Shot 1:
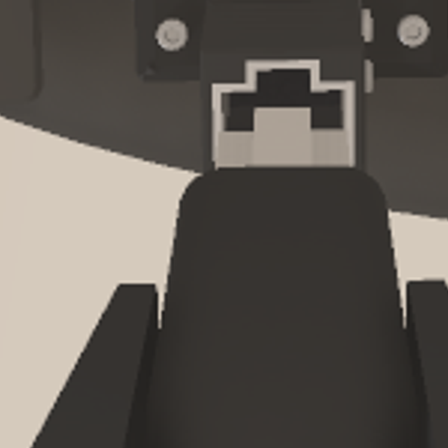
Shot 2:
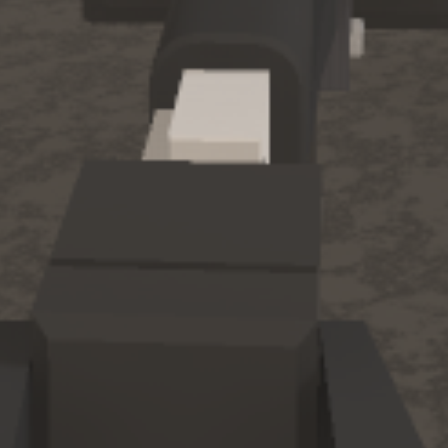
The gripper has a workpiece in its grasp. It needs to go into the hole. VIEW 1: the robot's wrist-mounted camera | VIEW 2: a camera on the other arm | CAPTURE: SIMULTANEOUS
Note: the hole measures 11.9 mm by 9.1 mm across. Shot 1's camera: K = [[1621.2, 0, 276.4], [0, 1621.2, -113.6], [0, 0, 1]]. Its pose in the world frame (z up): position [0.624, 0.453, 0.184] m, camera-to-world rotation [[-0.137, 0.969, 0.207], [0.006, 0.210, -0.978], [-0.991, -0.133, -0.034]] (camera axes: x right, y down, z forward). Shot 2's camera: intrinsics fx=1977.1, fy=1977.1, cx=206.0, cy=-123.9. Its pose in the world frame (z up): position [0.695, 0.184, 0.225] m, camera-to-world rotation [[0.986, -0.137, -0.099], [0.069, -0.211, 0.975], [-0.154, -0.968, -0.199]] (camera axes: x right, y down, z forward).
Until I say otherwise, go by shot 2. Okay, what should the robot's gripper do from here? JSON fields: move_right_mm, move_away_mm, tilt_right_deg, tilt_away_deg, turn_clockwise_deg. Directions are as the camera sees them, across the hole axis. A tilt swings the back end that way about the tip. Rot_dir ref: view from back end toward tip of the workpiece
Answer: {"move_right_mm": -0.1, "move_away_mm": 0.0, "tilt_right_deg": 0, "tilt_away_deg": 0, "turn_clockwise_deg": 0}
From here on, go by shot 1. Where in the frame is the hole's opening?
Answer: [283, 124]
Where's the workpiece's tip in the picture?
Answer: [283, 163]
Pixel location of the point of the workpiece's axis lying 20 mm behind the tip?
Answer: [283, 259]
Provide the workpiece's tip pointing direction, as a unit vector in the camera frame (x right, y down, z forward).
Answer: [0.01, -0.21, 0.98]
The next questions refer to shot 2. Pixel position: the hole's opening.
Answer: [203, 274]
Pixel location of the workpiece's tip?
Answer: [214, 216]
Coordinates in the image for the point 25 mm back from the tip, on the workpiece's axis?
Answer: [234, 98]
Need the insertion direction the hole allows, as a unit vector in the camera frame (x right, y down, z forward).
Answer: [-0.07, 0.22, -0.97]
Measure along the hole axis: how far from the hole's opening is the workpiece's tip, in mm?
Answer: 9.8 mm
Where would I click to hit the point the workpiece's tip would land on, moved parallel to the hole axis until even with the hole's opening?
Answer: [205, 274]
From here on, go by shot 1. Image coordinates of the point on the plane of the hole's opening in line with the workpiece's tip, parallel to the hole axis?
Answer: [284, 126]
